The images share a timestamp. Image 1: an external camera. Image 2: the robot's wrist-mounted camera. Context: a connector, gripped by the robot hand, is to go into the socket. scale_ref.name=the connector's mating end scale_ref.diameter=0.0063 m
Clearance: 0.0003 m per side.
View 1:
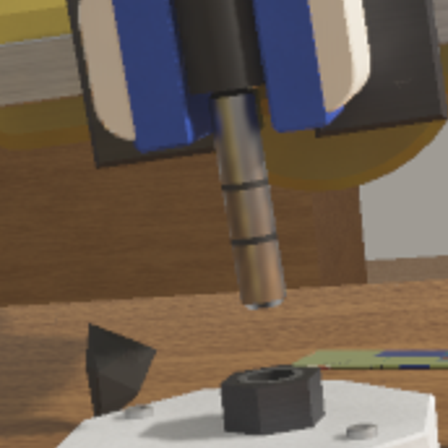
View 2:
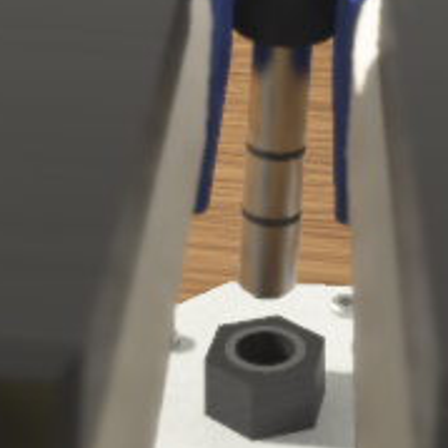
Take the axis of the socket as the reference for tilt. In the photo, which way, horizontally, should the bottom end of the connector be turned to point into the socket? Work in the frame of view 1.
Left

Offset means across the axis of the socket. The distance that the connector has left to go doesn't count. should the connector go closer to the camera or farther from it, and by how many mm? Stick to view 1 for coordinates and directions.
closer to the camera, 3.3 mm
